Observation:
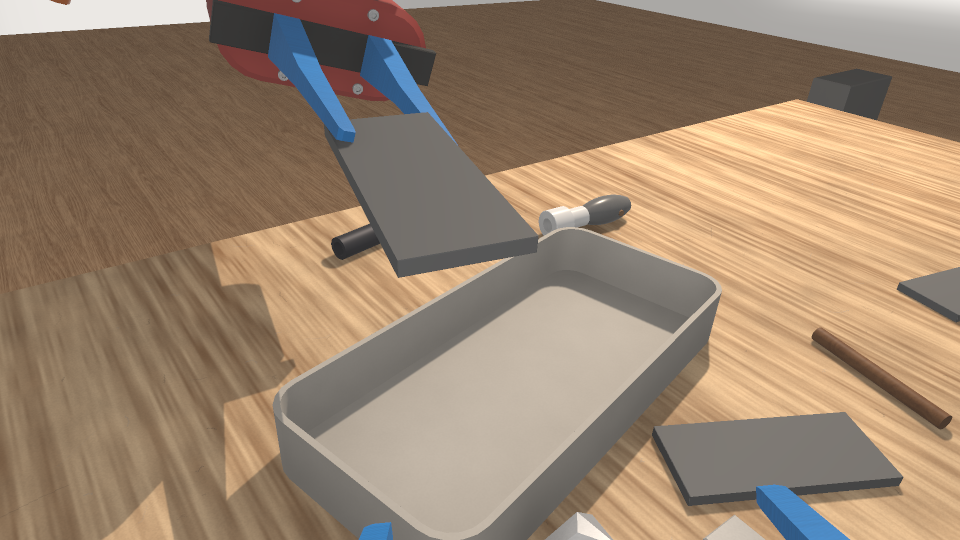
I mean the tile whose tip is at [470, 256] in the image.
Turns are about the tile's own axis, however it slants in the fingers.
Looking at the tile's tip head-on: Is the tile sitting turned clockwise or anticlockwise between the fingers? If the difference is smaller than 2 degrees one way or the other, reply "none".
Anticlockwise

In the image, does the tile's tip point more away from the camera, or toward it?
Toward

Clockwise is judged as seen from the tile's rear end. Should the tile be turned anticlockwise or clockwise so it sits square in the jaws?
Anticlockwise
